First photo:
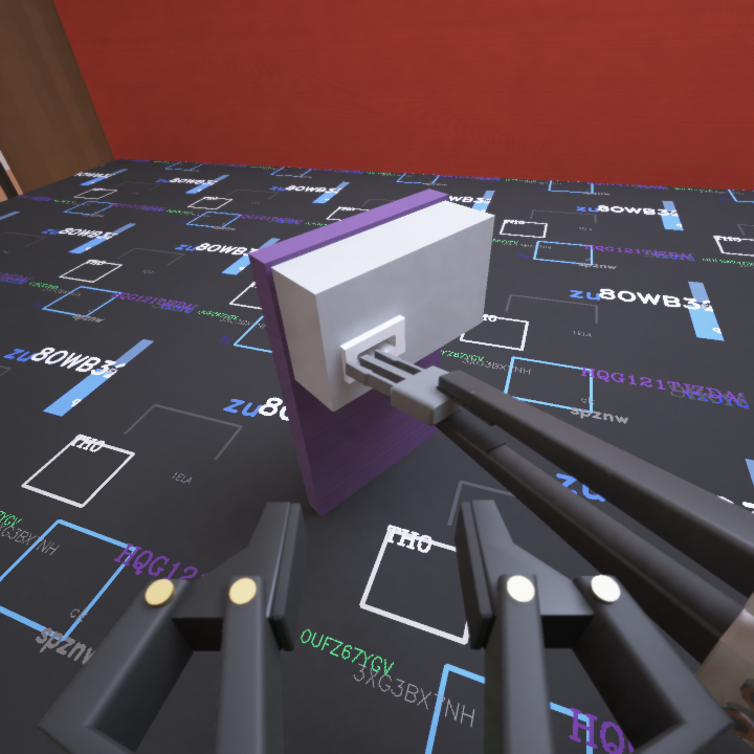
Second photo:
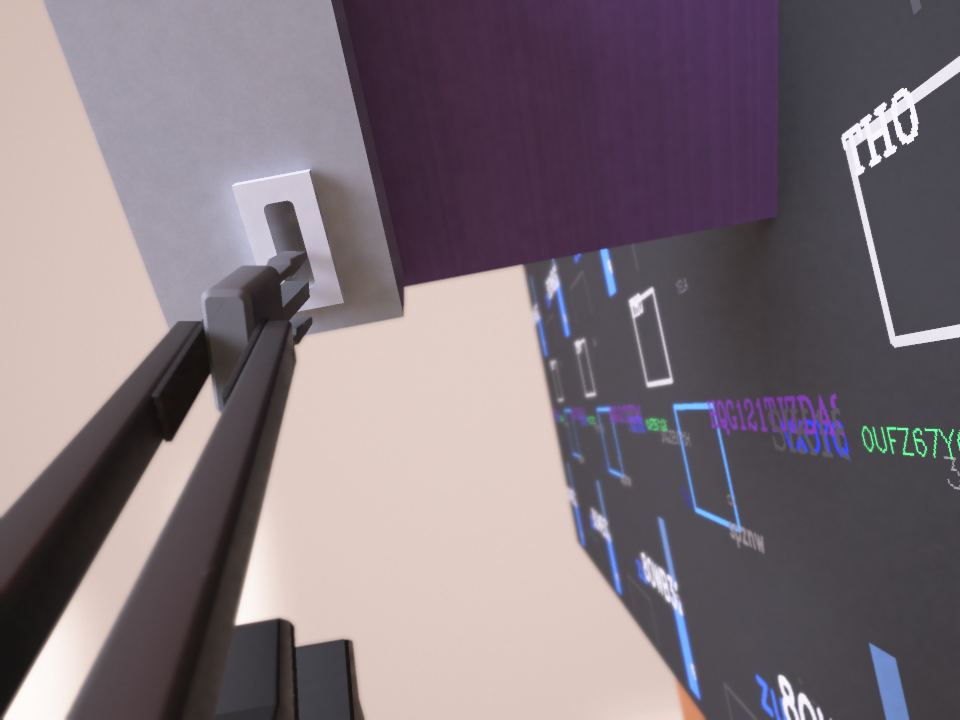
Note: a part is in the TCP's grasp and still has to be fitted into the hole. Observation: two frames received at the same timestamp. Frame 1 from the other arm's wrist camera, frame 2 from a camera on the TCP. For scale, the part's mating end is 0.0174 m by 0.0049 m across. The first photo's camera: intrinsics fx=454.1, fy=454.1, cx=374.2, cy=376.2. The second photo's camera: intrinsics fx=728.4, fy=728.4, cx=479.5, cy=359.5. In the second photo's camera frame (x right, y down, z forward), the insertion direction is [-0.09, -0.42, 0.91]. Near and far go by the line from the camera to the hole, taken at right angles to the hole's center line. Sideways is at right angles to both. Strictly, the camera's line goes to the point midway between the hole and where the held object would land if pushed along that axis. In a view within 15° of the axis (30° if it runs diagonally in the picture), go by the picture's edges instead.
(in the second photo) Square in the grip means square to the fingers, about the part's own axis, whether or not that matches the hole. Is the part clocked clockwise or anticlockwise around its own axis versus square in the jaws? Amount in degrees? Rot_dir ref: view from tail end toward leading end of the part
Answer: 0.2° clockwise
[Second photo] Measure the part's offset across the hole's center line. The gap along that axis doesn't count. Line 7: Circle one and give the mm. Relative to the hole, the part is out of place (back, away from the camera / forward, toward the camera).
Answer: Back, away from the camera, 6.9 mm
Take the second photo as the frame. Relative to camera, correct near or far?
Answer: Near
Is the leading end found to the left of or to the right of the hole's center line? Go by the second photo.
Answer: Right
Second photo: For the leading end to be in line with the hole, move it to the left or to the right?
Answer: Left
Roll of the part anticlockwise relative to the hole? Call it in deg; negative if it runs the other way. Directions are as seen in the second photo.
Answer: -10.1
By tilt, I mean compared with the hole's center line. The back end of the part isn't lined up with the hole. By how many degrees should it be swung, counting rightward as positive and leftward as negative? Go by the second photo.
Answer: +7.6°
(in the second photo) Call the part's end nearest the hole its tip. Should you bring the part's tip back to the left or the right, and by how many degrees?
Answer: The left, 7.6°
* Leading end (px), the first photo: (362, 361)
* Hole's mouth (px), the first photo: (377, 350)
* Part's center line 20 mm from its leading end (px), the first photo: (403, 381)
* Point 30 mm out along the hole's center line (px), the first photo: (437, 389)
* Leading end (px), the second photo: (298, 288)
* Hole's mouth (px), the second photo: (290, 246)
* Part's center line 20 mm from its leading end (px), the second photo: (269, 317)
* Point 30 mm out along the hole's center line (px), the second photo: (263, 296)
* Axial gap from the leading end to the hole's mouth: 1.6 mm
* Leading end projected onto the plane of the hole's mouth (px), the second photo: (299, 285)
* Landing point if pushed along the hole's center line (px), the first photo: (359, 359)
